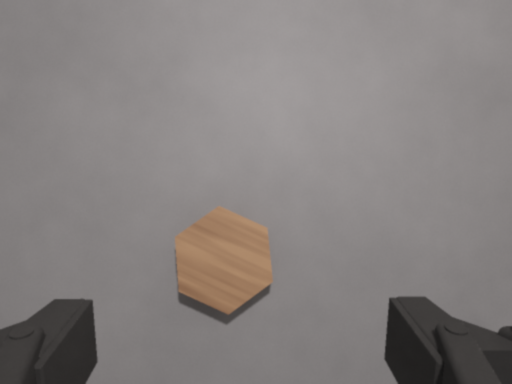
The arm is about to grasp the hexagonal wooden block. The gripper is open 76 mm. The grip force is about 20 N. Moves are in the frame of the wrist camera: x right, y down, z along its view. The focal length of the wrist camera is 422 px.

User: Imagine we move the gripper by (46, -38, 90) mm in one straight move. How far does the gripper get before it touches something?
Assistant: All the way

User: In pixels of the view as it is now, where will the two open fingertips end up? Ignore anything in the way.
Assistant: (266, 187) and (425, 187)

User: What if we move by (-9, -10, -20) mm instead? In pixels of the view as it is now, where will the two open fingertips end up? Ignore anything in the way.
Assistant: (15, 313) and (371, 310)

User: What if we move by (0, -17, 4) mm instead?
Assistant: (101, 262) and (381, 261)

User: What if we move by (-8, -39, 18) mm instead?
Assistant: (90, 180) and (340, 181)

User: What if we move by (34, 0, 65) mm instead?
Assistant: (238, 279) and (419, 278)
